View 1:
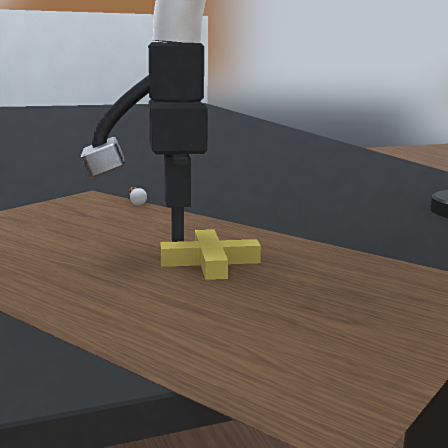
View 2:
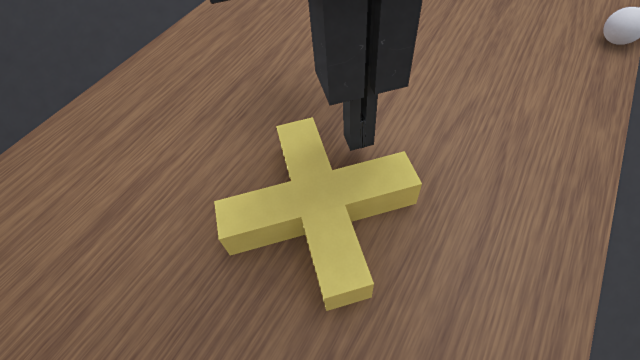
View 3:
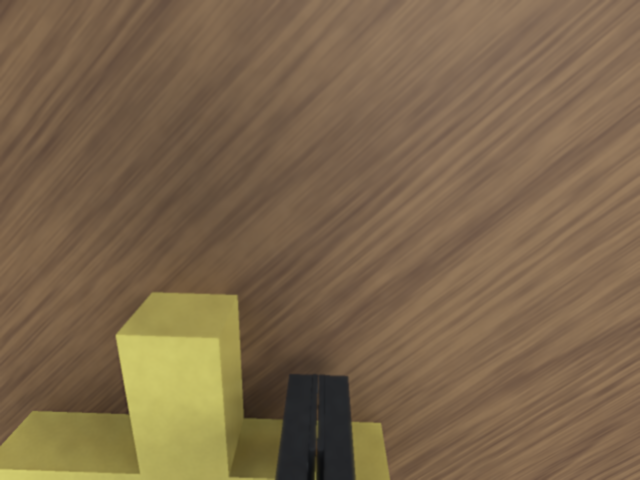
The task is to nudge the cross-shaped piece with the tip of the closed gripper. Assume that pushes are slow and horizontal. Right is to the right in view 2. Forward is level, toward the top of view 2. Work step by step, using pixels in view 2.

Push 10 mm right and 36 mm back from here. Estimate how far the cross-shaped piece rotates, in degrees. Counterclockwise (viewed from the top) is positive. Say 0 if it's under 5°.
Center of mass: (318, 202)
Path: (358, 140) to (383, 196)
Looking along the push, its line passes 31 mm left of the center of mass.
Pushing on the left turns it clockwise.
Answer: -24
